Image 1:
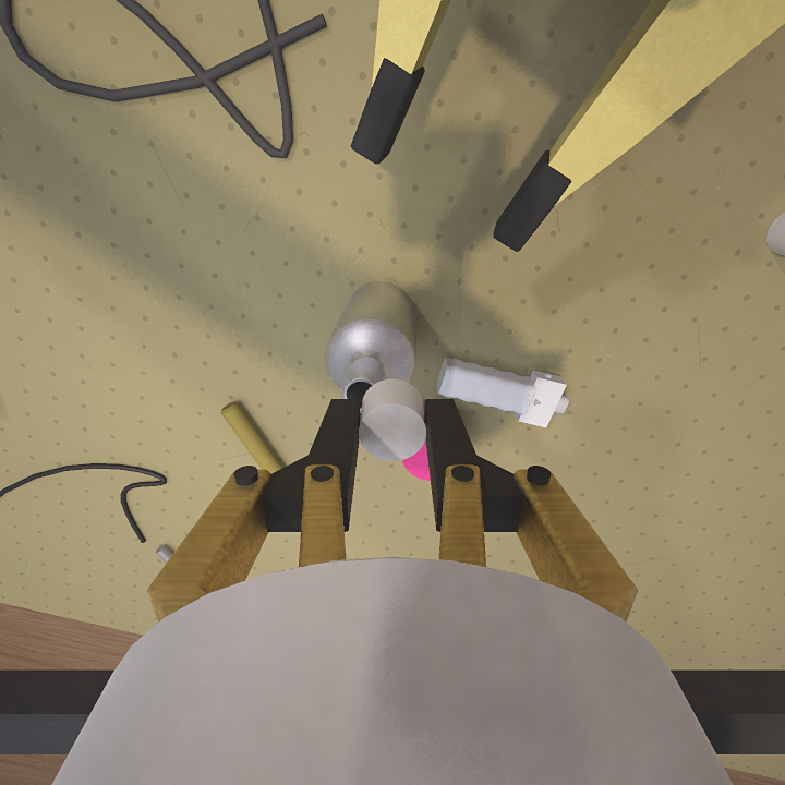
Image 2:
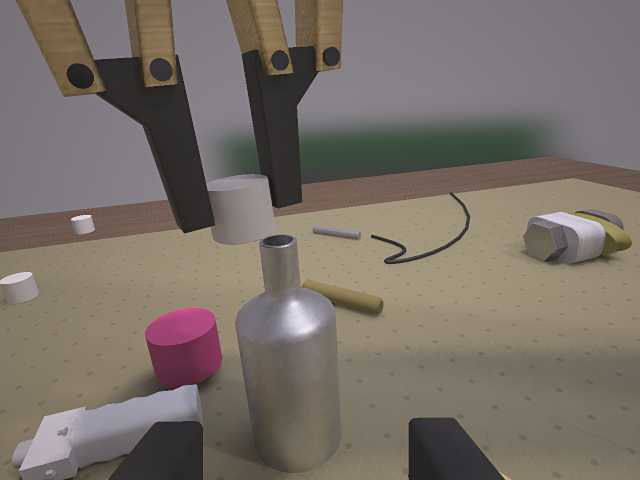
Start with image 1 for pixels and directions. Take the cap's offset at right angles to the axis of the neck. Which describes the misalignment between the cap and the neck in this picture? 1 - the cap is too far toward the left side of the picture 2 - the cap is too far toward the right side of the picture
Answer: 2

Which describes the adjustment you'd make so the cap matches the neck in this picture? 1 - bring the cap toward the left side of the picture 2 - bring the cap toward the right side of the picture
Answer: 1

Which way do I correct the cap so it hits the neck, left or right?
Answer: left

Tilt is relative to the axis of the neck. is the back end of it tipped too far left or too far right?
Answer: right

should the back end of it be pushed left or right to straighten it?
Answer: left

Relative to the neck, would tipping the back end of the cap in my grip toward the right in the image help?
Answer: No
